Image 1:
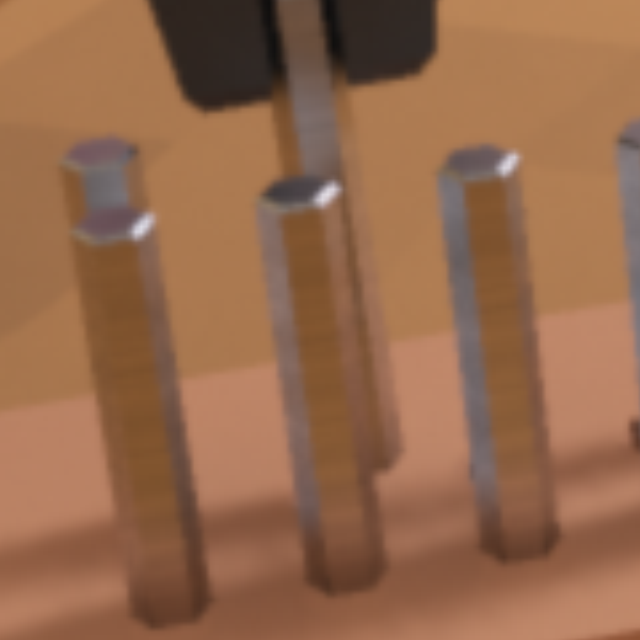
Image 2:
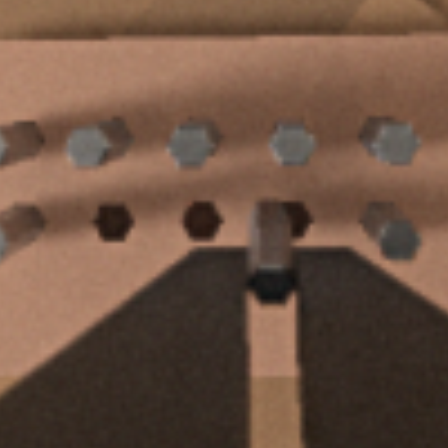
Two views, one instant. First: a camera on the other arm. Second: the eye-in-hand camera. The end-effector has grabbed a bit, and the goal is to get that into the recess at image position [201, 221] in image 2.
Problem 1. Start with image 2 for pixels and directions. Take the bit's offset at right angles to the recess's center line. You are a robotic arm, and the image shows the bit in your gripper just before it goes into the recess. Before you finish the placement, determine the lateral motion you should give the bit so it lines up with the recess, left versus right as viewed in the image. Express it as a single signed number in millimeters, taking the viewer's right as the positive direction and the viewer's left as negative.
-8 mm

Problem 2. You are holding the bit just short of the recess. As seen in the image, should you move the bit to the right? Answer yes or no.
No

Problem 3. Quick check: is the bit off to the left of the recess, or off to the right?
It's off to the right.

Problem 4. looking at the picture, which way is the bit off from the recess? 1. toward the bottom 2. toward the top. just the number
2

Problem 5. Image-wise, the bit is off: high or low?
High

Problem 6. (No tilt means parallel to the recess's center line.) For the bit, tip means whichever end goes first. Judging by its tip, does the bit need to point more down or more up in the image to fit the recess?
down

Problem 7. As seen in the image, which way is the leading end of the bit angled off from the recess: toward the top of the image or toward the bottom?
top
